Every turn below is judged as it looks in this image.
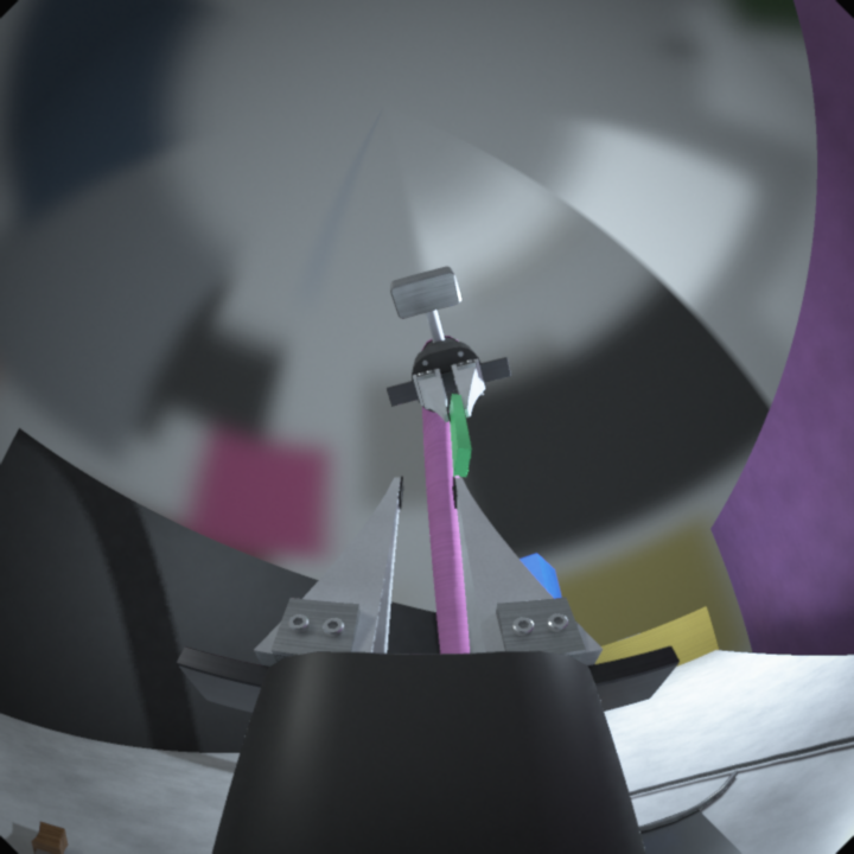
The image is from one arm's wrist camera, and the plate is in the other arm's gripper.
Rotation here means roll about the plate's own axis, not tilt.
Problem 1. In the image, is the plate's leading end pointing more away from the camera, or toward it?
Toward
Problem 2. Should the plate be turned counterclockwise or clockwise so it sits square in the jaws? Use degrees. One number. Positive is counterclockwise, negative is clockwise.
+22
